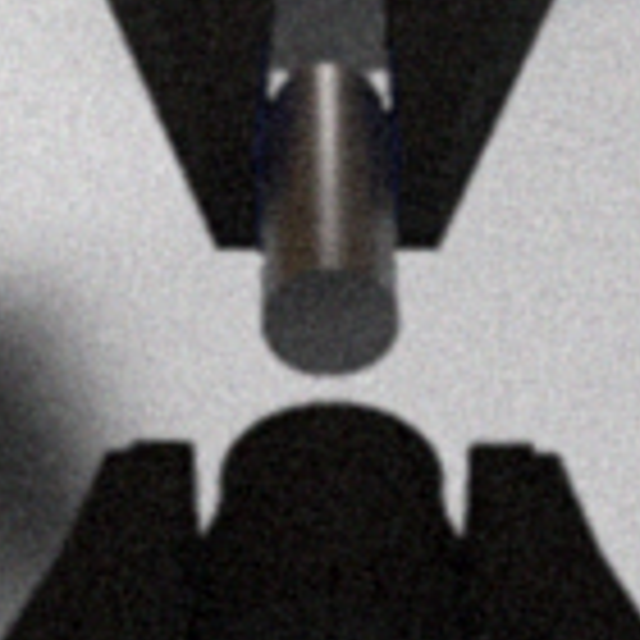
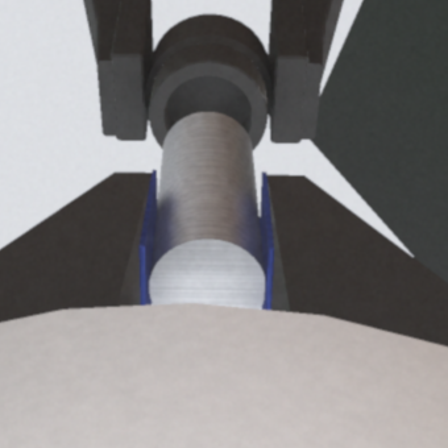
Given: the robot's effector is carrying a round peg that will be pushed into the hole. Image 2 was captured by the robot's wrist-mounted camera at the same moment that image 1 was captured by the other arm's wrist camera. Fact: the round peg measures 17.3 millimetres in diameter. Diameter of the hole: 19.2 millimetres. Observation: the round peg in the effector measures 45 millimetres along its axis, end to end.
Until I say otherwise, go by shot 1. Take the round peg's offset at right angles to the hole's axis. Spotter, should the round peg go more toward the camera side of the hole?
No
